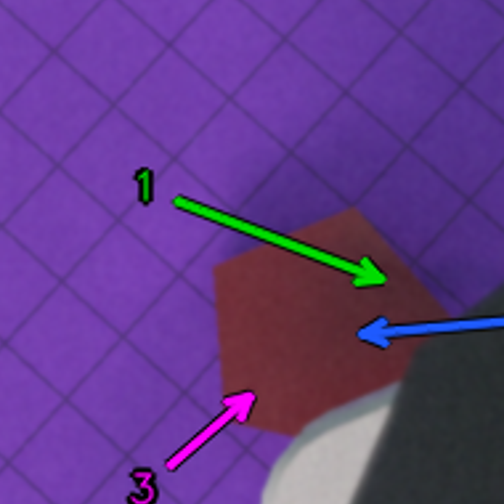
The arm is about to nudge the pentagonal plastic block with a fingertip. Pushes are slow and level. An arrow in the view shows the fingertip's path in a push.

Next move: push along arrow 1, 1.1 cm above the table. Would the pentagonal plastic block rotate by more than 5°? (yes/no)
yes

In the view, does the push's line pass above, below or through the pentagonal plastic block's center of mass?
Above it

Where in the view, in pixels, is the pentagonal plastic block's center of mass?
(325, 336)

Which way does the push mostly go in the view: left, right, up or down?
right
